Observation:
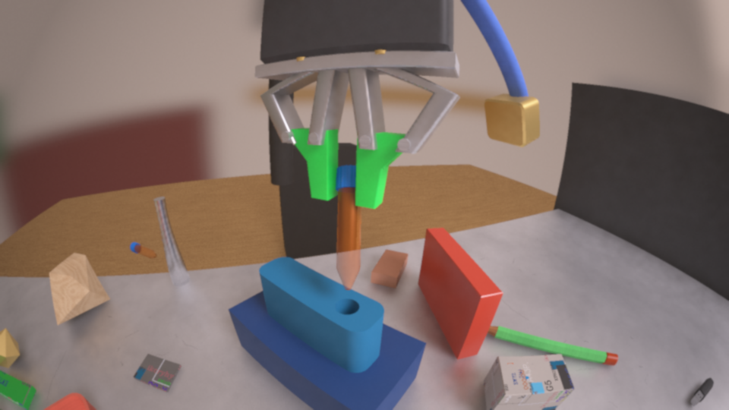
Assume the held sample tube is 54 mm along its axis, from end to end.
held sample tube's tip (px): x=347, y=289
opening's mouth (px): x=347, y=306
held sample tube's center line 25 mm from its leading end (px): x=348, y=232
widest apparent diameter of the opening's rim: 25 px
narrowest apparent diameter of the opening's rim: 16 px
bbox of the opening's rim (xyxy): [334, 298, 359, 314]
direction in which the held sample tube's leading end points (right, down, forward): [-0.02, 0.99, -0.16]
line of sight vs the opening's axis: 48°
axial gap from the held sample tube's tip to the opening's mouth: 10.3 mm
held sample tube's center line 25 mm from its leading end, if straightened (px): x=348, y=239
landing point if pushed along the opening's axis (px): x=347, y=306

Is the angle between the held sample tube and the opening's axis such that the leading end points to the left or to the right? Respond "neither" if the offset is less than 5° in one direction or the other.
neither

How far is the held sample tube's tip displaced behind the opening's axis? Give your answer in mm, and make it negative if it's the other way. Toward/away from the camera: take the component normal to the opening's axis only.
-0.2

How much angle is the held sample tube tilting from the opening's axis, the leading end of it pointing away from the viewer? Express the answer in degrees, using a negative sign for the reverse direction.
-30
